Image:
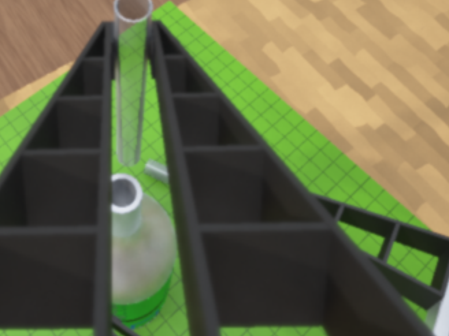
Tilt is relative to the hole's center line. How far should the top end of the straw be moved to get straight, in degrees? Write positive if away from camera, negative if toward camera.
+6°

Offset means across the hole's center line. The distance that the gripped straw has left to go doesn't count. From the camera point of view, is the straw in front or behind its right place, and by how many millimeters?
Behind, 13.1 mm

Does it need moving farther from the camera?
No.

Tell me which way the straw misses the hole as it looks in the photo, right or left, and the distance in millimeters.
Right, 2.8 millimeters
